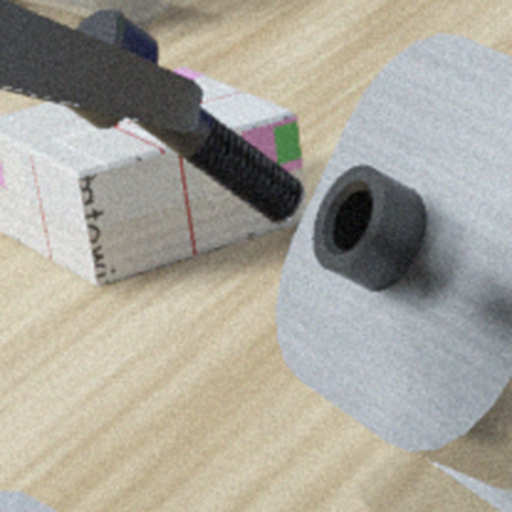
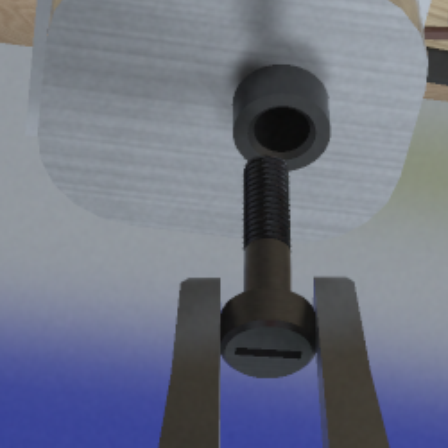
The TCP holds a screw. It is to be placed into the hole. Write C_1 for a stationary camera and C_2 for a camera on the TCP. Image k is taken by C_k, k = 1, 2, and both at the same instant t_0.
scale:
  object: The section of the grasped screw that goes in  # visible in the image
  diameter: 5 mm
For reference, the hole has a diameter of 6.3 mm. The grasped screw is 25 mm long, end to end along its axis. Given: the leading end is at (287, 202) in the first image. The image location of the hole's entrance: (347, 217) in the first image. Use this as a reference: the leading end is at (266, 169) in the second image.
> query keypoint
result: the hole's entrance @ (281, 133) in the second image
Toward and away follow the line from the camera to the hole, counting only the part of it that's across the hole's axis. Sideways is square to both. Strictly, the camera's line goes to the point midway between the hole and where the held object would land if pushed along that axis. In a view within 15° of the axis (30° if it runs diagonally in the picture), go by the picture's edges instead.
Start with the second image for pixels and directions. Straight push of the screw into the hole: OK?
Not yet. Tilt the screw's tail end 8 degrees toward the camera, pivoting on its leading end. Shift the screw 2 mm right and 2 mm away from the camera. Then guide it straight in.
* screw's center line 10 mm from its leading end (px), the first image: (209, 145)
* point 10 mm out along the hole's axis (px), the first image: (268, 177)
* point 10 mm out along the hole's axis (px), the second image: (283, 190)
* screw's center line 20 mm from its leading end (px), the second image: (267, 316)
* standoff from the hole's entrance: 8 mm
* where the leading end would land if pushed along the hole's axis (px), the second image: (264, 122)
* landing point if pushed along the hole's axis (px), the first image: (353, 235)
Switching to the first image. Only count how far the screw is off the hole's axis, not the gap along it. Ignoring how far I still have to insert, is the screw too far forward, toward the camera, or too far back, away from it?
It's too far forward.
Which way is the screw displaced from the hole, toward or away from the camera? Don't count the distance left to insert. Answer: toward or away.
toward
